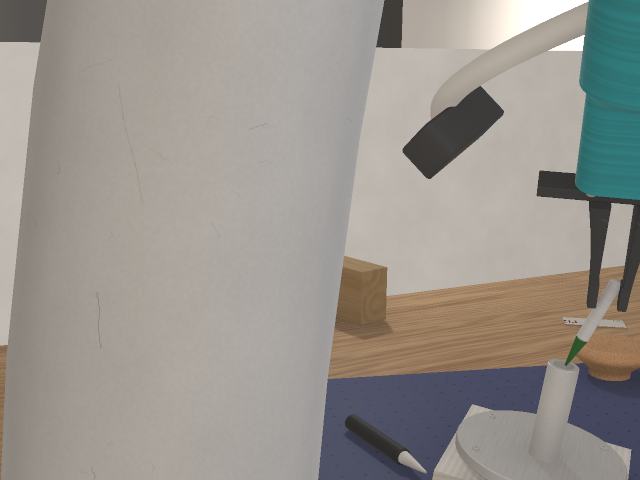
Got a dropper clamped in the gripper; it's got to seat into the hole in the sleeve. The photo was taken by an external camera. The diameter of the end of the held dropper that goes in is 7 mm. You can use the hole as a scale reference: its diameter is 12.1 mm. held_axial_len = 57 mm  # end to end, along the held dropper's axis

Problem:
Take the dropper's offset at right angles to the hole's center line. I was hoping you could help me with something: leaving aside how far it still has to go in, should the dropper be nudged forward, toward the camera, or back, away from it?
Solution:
back

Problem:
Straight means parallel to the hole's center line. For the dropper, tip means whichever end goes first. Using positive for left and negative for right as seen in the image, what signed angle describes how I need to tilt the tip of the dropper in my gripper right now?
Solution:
-17°

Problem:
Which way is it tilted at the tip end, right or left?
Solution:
left

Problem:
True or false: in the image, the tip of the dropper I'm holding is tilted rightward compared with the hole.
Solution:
False

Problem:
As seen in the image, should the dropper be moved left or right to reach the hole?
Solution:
Left
